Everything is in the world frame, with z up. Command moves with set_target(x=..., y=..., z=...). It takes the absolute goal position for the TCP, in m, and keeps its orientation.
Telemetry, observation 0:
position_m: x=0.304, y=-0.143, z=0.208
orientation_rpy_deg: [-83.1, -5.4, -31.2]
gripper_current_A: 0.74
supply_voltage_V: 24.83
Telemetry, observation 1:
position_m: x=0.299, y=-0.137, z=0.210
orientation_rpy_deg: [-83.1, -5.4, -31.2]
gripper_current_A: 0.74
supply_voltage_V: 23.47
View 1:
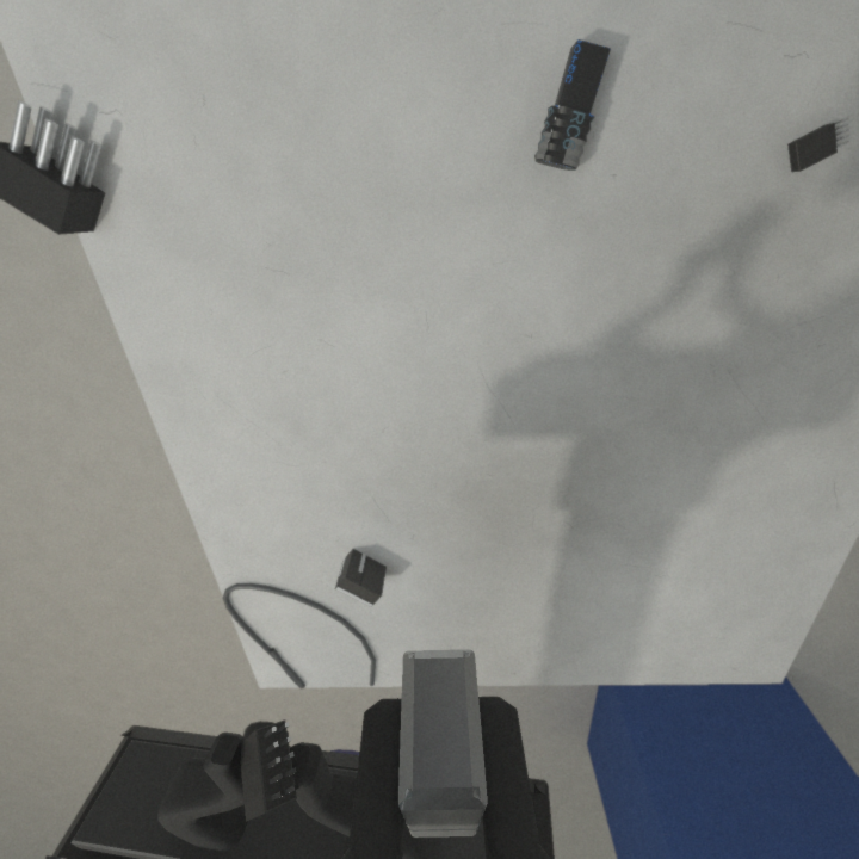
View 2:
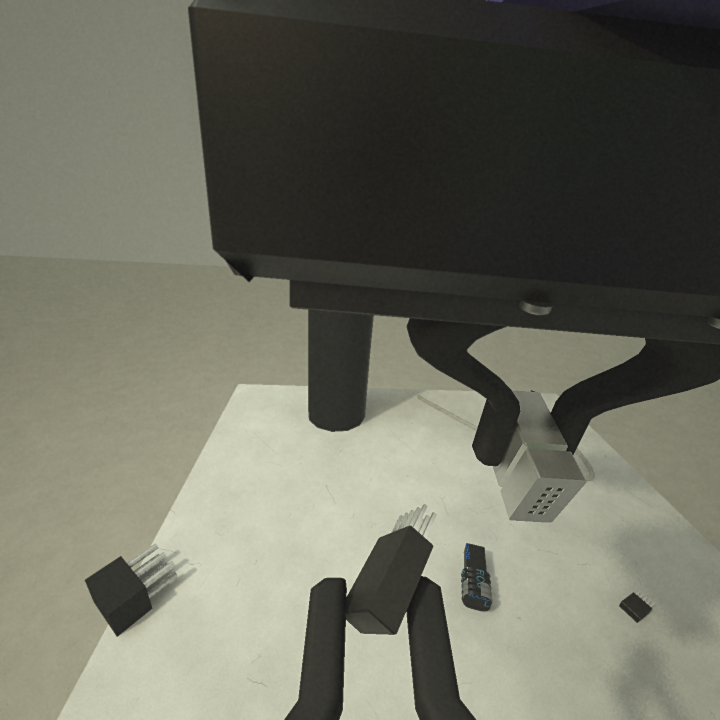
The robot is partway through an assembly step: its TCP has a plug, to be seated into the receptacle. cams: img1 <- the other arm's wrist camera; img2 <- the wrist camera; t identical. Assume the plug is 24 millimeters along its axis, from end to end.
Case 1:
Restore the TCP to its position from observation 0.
set_target(x=0.304, y=-0.143, z=0.208)
